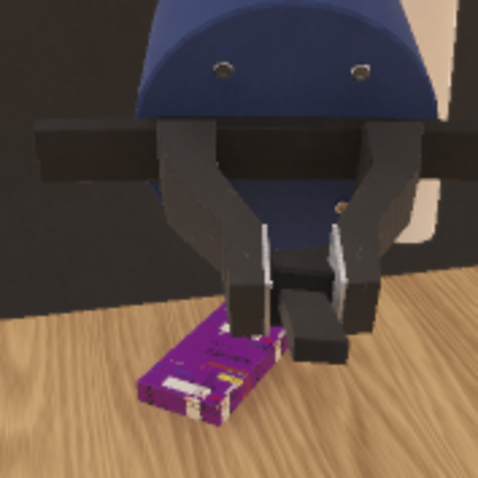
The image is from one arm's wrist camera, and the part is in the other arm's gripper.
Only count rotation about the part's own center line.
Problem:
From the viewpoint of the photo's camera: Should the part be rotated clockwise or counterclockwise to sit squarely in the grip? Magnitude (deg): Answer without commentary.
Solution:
Counterclockwise, 7°
